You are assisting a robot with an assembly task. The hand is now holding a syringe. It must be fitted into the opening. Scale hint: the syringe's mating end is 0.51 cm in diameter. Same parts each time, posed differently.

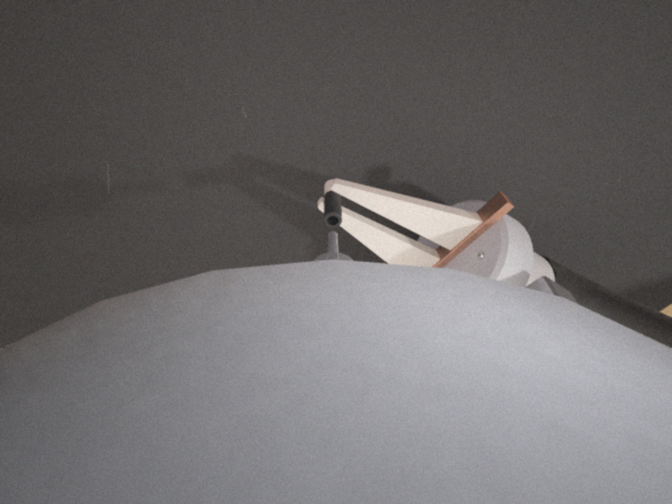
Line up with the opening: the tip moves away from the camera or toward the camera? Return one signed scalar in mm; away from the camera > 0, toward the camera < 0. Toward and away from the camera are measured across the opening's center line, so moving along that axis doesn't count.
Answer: +0.1
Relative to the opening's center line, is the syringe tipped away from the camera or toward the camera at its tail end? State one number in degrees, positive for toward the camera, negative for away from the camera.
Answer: 0
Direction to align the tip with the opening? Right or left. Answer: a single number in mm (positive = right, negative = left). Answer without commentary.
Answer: +0.1
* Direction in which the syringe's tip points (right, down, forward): [-0.01, -0.66, 0.75]

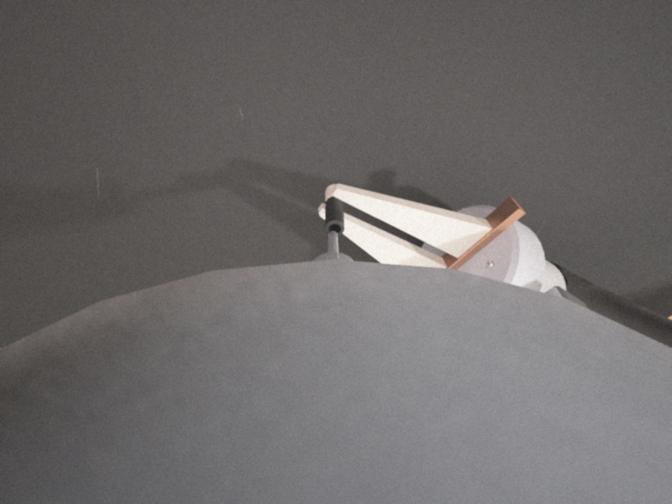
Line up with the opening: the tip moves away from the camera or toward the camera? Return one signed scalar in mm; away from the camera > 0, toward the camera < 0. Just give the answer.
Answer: -2.7
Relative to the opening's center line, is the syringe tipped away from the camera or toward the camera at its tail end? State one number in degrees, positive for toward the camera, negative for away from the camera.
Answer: 0
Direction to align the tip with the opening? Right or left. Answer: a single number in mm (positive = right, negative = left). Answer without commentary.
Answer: +0.8
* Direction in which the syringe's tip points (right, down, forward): [-0.01, -0.66, 0.75]

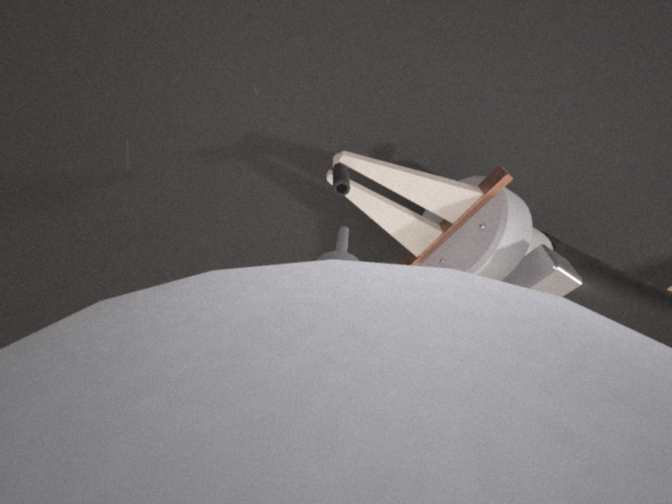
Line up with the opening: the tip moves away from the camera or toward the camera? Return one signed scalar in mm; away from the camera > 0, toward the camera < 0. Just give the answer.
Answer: -3.6
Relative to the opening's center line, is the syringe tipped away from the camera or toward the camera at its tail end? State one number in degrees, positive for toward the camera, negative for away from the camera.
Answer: -4
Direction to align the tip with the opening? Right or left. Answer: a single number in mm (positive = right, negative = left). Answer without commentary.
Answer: -0.3
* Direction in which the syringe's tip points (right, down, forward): [0.10, -0.71, 0.70]

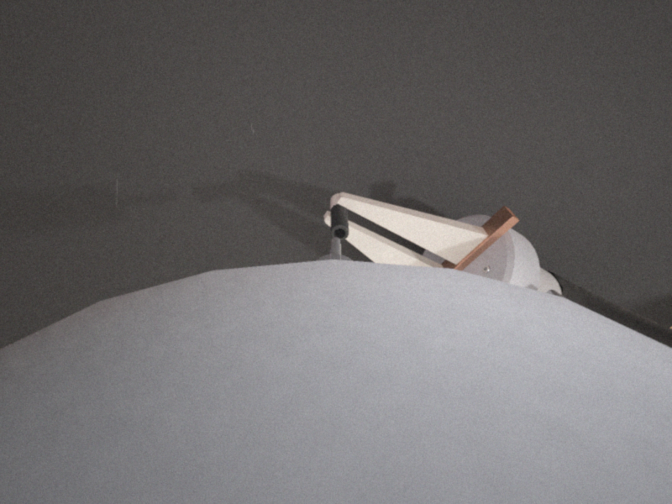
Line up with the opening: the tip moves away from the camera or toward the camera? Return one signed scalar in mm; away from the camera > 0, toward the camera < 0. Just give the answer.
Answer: +1.0
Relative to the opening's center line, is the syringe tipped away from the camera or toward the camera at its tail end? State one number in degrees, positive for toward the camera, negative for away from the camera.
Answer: +2
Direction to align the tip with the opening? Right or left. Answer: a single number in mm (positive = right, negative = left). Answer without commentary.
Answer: +1.9
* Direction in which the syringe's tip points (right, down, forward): [0.02, -0.59, 0.81]

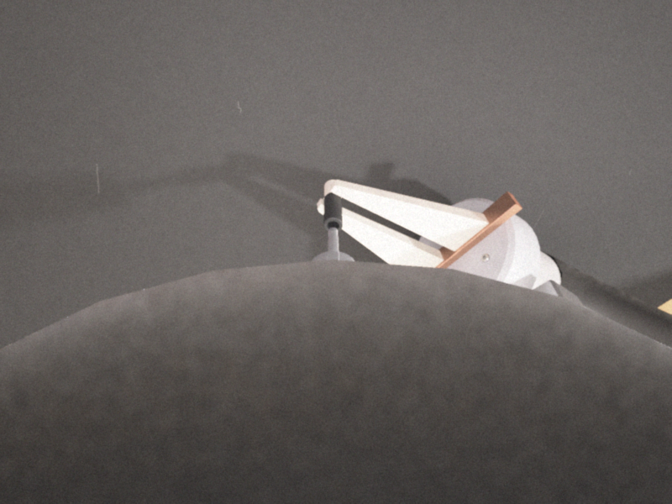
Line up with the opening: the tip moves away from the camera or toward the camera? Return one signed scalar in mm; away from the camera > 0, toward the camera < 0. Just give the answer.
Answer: 0.0
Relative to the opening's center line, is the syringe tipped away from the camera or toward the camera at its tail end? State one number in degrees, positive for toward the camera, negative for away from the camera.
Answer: 0
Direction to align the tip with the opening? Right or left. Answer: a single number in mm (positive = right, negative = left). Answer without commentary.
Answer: 0.0
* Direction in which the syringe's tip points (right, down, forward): [-0.01, -0.69, 0.72]
